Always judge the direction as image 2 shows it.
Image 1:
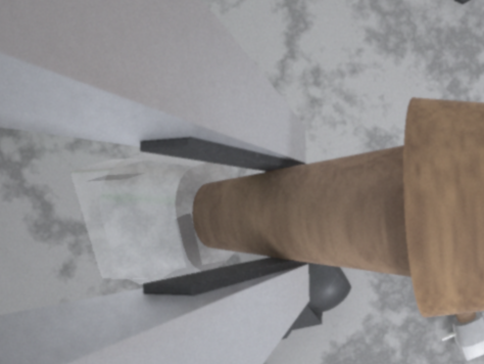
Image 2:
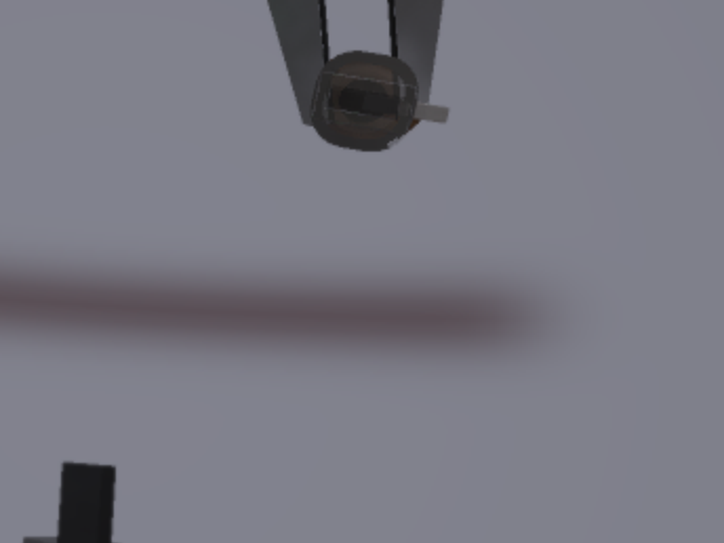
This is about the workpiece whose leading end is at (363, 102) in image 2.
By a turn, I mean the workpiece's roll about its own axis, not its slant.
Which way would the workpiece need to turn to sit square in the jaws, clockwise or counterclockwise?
counterclockwise
